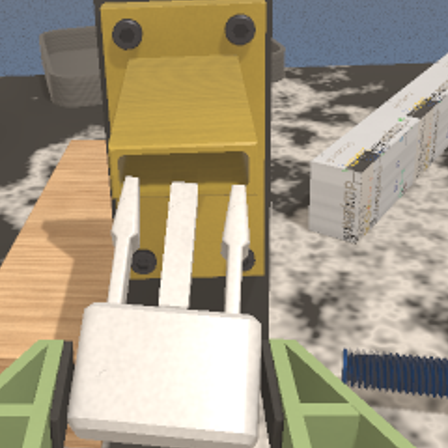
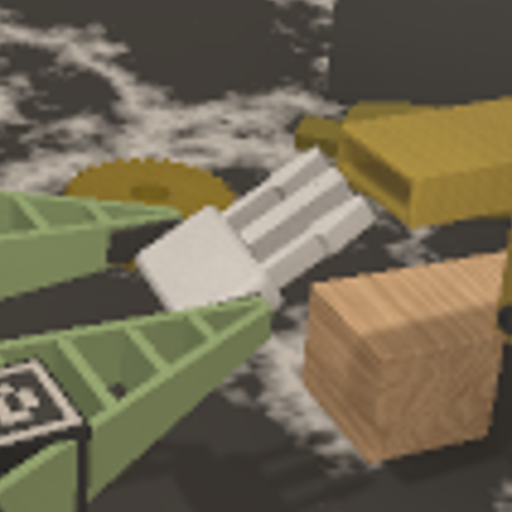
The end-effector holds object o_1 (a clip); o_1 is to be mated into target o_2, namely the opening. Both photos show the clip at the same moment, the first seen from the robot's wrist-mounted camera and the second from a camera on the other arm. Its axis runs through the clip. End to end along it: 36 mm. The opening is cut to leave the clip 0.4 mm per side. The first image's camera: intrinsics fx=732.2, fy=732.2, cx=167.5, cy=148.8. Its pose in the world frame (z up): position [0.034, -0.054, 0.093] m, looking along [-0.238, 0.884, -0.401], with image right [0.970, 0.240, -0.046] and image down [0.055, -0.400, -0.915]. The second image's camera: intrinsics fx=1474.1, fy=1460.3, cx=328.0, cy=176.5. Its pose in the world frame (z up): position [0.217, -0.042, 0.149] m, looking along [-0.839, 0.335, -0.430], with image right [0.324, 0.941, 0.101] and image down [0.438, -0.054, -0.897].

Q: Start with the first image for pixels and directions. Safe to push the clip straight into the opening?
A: Not yet. Tilt the clip's rear end 5° to the right and 34° nearer to the camera, pivoting on its tip. Turn it 4° anticlockwise, as seen from its rear end. Then slide it straight in.

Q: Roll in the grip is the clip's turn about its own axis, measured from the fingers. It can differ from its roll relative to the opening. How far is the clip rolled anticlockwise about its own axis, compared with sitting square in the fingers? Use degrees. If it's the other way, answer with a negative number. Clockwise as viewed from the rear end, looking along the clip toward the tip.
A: 1

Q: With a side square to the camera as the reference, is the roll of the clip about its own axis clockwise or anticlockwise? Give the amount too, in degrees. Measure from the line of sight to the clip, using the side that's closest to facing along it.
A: Anticlockwise, 3°
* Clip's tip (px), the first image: [185, 190]
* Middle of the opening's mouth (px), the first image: [183, 172]
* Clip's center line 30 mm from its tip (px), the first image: [166, 390]
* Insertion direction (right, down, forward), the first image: [0.02, -0.40, 0.92]
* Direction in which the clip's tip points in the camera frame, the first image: [0.10, -0.84, 0.53]
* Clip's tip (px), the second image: [345, 182]
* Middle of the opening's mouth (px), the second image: [374, 175]
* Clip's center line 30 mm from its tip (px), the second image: [198, 286]
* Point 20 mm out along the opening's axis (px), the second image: [272, 193]
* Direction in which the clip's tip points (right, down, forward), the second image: [0.81, -0.57, 0.11]
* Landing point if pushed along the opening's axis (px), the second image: [375, 177]
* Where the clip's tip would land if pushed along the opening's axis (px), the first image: [185, 173]
